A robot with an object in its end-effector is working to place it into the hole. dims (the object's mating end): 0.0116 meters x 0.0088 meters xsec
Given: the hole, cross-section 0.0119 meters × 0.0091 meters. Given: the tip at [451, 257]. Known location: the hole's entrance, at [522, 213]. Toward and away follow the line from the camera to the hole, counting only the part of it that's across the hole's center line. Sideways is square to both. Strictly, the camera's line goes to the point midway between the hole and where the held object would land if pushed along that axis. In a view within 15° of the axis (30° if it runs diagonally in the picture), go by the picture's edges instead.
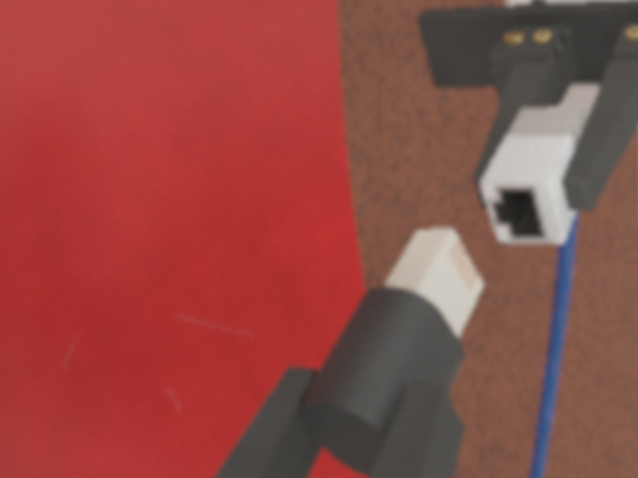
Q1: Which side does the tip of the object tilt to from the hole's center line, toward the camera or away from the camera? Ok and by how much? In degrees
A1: toward, 1°
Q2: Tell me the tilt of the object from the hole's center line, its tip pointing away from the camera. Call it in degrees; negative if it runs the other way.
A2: -1
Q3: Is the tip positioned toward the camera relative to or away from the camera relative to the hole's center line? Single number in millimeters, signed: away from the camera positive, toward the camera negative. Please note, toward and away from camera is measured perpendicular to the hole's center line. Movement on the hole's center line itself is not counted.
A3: -12.2
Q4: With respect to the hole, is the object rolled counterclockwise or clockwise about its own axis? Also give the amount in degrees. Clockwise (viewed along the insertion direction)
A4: counterclockwise, 9°
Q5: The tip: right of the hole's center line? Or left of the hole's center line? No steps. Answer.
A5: left
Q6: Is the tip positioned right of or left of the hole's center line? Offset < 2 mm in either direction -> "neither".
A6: left
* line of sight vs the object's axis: 50°
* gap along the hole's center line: 28.9 mm
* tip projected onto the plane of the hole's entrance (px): [506, 151]
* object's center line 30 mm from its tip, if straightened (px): [379, 409]
